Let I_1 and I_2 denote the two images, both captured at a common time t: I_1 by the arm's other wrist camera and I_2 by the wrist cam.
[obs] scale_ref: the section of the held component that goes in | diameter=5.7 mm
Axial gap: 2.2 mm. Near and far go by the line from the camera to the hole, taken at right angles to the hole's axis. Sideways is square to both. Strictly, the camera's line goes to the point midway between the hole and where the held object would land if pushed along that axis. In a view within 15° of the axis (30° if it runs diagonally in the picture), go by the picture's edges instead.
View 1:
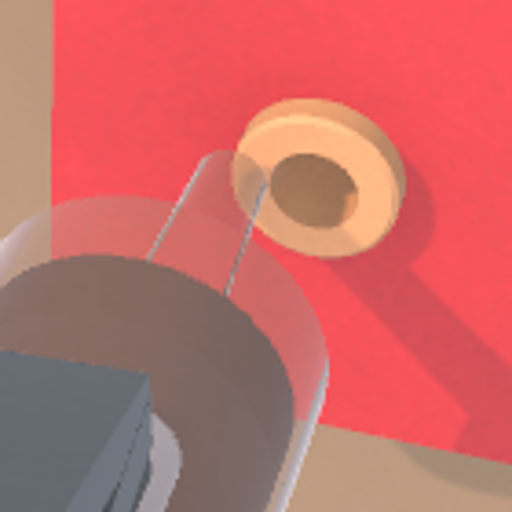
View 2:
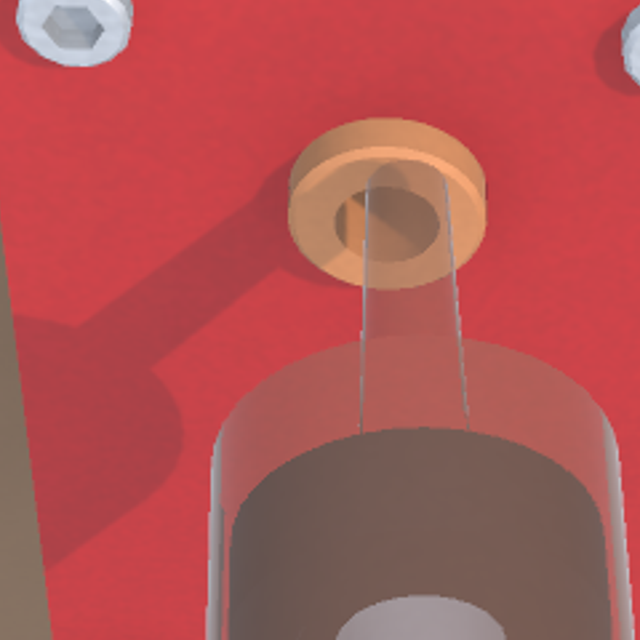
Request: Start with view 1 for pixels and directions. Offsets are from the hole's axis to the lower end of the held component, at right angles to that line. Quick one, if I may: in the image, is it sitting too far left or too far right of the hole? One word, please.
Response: left
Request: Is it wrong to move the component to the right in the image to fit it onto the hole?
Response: No
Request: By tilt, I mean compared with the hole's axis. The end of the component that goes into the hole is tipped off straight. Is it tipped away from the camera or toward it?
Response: away
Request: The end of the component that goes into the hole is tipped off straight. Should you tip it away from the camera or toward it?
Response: toward
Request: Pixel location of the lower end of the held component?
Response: (232, 179)
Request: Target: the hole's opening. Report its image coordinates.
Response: (314, 191)
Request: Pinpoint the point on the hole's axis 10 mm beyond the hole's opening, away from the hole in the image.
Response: (281, 272)
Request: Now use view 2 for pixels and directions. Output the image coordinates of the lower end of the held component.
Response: (407, 189)
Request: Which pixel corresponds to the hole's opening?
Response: (386, 225)
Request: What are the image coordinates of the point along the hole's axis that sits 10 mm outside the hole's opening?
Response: (383, 355)
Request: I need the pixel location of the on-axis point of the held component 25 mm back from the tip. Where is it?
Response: (417, 549)
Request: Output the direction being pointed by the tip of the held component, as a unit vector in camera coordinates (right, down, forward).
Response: [-0.03, -0.83, 0.56]
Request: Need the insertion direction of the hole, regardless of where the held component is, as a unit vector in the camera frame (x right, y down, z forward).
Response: [0.01, -0.82, 0.57]
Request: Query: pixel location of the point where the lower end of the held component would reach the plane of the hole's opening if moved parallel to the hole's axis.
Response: (407, 160)
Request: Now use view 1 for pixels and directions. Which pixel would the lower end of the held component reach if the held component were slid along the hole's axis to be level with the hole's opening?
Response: (239, 162)
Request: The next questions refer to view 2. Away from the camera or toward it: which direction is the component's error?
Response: Toward the camera.
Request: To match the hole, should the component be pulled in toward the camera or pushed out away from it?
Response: Pushed out
